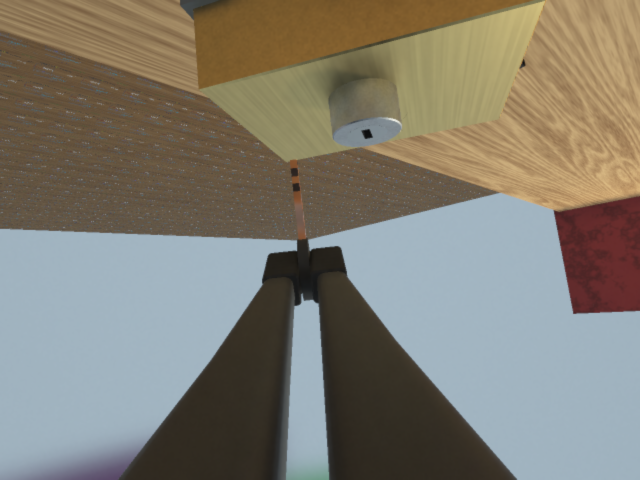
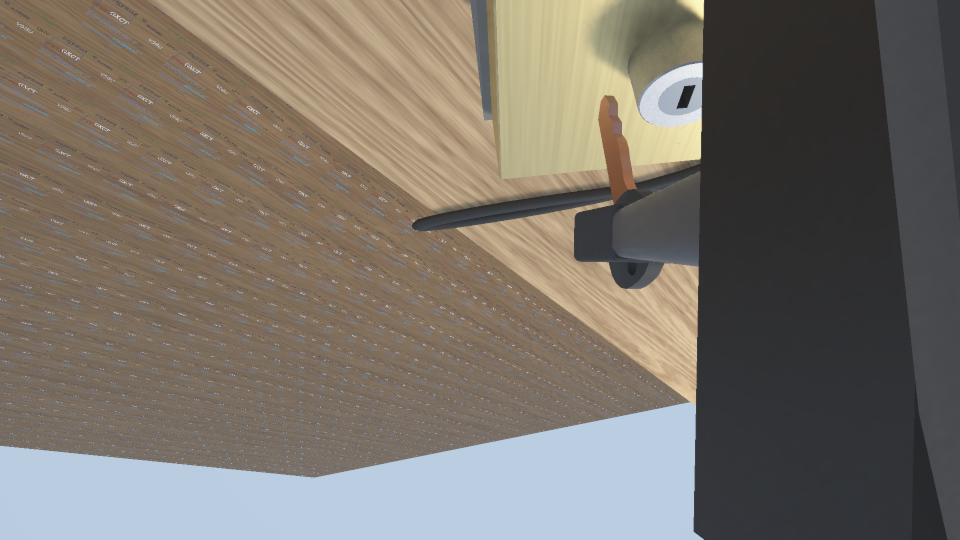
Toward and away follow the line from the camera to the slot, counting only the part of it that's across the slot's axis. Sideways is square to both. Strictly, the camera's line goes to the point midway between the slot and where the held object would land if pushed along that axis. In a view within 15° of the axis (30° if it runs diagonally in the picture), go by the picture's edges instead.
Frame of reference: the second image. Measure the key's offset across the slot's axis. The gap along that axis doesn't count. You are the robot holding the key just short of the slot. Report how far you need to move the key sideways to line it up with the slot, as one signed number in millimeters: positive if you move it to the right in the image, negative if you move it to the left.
+17 mm
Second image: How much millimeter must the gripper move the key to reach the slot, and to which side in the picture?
17 mm to the right
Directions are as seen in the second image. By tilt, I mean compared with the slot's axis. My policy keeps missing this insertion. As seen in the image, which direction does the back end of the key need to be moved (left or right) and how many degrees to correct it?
Right, 2 degrees
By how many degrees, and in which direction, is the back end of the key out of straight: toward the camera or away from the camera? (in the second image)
4°, away from the camera
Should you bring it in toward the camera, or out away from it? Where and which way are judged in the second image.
Out away from it
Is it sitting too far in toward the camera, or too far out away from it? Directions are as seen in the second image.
Too far in toward the camera
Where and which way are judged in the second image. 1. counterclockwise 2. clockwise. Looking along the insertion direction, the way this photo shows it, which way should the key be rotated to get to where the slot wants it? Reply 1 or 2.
1
